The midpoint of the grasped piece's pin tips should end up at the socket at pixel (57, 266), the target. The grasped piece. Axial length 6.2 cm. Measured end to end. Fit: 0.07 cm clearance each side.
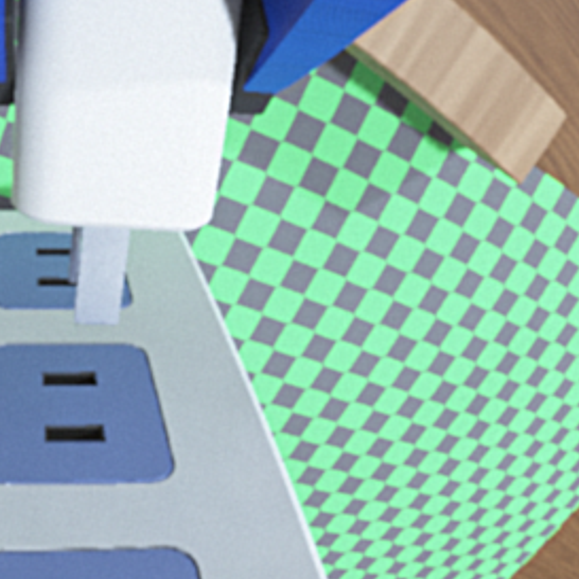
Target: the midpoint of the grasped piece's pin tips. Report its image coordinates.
(91, 301)
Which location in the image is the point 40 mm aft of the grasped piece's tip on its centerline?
(116, 37)
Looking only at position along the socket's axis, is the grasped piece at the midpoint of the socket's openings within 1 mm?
no
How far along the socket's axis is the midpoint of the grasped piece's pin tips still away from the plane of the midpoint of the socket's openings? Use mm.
10.2 mm
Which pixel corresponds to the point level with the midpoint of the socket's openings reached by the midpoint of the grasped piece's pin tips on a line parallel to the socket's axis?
(88, 356)
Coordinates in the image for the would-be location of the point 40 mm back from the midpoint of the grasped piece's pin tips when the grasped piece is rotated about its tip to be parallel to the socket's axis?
(103, 37)
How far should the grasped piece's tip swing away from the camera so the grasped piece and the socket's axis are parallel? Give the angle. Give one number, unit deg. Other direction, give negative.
+1
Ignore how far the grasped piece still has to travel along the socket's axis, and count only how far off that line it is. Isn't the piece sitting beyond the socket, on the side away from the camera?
No
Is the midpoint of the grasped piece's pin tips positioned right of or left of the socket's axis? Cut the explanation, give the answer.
right
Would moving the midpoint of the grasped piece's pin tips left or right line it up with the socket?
left
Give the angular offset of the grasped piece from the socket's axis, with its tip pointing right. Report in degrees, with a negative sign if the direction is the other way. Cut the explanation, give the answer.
-2
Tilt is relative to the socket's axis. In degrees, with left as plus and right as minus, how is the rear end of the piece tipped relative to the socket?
-2°
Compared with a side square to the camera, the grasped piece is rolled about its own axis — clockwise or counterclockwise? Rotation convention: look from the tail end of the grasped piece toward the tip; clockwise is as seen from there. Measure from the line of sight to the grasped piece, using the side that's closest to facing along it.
counterclockwise
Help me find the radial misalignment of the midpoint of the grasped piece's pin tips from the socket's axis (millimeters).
31.1 mm
